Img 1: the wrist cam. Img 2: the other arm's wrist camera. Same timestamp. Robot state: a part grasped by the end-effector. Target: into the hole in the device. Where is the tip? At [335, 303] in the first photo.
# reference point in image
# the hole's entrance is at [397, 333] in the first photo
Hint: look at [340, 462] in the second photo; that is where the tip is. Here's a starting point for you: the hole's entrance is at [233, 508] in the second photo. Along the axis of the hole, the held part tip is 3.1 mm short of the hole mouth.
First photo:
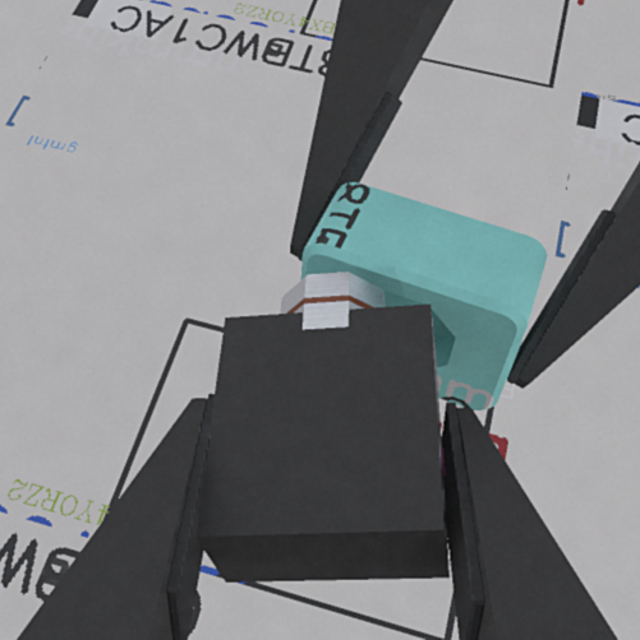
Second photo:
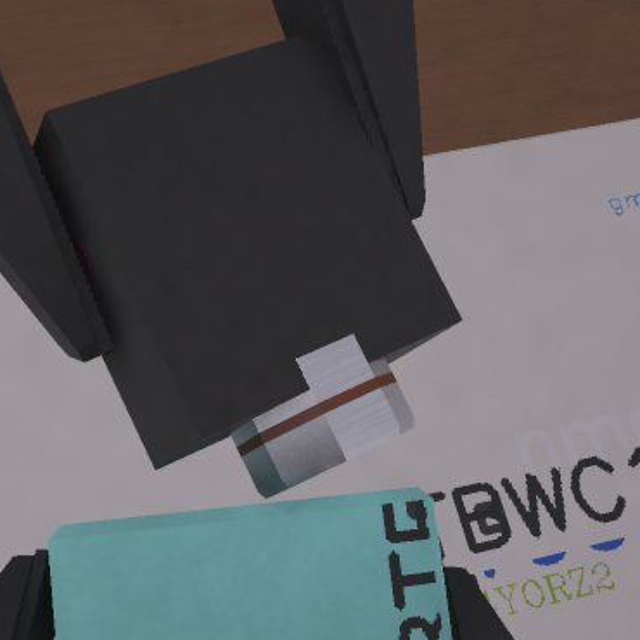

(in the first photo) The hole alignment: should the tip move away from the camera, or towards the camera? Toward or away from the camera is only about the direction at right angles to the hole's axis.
away
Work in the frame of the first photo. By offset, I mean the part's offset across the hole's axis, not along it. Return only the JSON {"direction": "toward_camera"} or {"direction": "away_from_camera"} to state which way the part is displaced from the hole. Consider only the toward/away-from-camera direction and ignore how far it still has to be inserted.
{"direction": "toward_camera"}
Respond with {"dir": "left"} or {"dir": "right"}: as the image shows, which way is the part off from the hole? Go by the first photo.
{"dir": "left"}
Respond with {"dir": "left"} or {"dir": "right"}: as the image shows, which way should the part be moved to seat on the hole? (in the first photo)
{"dir": "right"}
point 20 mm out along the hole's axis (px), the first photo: [354, 436]
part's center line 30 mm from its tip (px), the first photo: [329, 488]
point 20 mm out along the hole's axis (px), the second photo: [212, 309]
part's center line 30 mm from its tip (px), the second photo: [204, 186]
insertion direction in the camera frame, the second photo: [0.11, 0.98, -0.15]
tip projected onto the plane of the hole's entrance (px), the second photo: [344, 495]
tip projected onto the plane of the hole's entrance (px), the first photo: [342, 289]
